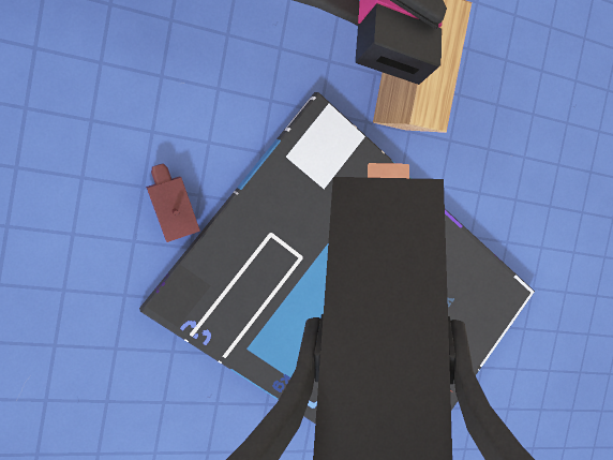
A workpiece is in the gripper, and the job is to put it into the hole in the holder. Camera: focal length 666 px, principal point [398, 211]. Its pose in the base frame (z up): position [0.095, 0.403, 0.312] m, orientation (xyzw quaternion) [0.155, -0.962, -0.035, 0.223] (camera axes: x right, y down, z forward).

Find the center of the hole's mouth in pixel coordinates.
[397, 65]

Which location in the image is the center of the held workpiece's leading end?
[388, 165]

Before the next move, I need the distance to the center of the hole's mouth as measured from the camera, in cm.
17.5 cm

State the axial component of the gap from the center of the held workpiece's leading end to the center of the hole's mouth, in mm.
27.4 mm

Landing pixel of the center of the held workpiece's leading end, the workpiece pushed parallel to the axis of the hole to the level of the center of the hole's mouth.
[393, 69]

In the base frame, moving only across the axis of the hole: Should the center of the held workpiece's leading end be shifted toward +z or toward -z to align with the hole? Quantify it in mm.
+z, 1.9 mm

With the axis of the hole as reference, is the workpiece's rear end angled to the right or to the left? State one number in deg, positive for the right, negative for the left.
2

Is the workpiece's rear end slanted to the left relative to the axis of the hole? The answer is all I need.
No

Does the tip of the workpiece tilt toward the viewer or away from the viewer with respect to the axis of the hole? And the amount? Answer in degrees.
Away, 10°

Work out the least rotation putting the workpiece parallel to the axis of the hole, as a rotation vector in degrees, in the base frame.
[-10, -2, 3]

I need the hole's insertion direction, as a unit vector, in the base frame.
[0.07, -0.90, -0.43]

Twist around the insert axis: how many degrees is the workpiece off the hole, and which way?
28°, counterclockwise

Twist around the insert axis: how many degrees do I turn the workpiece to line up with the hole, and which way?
28°, clockwise

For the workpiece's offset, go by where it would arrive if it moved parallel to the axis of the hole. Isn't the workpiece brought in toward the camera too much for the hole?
No

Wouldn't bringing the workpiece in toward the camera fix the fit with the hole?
Yes

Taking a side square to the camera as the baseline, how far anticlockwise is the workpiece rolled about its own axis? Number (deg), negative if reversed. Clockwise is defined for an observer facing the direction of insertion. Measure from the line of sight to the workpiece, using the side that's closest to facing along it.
0
